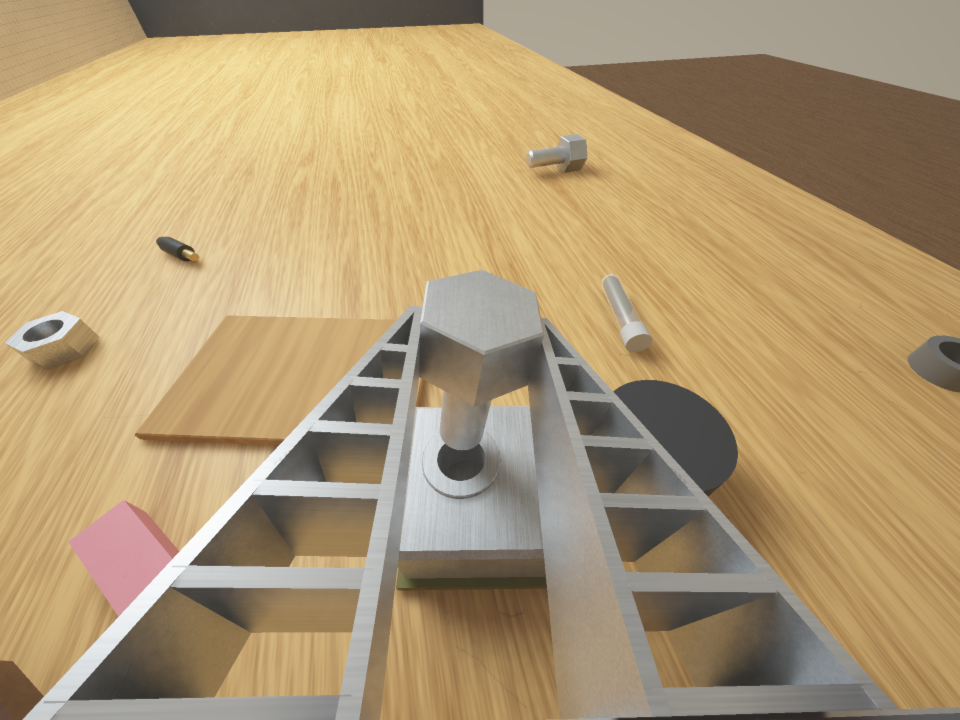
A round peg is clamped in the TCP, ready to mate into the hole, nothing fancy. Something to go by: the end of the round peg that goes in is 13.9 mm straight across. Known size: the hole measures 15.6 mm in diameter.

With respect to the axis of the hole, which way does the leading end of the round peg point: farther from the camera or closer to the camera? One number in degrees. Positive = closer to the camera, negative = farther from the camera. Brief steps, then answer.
Leading end at (460, 433)
50 mm back along its center line: (482, 310)
If it were straight, that would be at (450, 314)
The difference has a component of 3.1 px farther from the camera
At about 2.95 px/mm, that's 3.1 / 2.95 = 1.1 mm
Its top leans asin(1.1 / 50) = 1° that way, so its leading end points closer to the camera
=> 1
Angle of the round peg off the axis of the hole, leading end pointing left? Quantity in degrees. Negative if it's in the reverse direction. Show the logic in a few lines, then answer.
Leading end at (460, 433)
50 mm back along its center line: (482, 310)
If it were straight, that would be at (450, 314)
The difference has a component of 32.3 px right
At about 4.49 px/mm, that's 32.3 / 4.49 = 7.2 mm
Its top leans asin(7.2 / 50) = 8° that way, so its leading end points left
=> 8
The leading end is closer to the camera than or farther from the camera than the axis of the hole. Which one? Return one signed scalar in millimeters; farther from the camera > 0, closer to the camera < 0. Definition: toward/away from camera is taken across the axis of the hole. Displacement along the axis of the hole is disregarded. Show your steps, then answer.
Leading end at (460, 433), hole at (461, 457)
Gap along the axis ≈ 6.8 mm
Pushed straight in, it lands at (461, 444)
Its miss has a component of 13.2 px farther from the camera
Scale that way ≈ 2.74 px/mm
Offset = 13.2 / 2.74 = 4.8 mm
=> 4.8
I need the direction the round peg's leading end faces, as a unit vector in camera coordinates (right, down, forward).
[-0.13, 0.69, 0.71]
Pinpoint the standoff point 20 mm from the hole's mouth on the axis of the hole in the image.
(457, 424)
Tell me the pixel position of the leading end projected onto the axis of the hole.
(460, 447)
